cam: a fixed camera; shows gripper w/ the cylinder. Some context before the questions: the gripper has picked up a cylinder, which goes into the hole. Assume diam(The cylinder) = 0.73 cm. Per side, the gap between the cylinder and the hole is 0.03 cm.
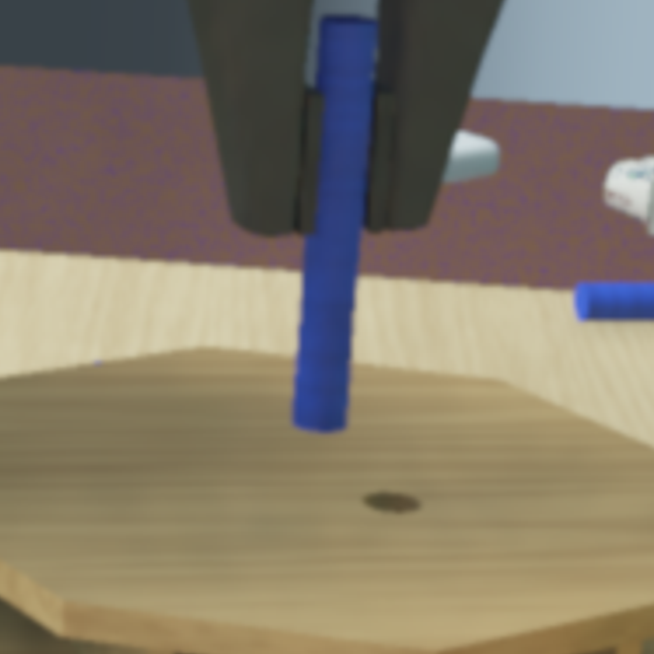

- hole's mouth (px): (391,502)
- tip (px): (319,423)
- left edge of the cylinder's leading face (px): (291,421)
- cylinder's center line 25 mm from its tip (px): (332,240)
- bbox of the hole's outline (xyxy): [362, 492, 422, 513]
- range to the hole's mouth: 42.1 cm
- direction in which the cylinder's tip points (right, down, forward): [-0.04, 0.98, 0.22]
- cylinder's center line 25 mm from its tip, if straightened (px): (332,240)
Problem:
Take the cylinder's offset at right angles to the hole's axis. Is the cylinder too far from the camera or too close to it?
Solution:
Too close to the camera, by 5 mm.
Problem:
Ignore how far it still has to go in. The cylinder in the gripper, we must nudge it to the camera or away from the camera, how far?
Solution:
Away from the camera, 5 mm.
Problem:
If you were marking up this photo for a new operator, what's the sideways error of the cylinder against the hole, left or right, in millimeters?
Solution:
Left, 10 mm
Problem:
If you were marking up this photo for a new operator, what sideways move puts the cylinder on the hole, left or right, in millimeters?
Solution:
Right, 10 mm
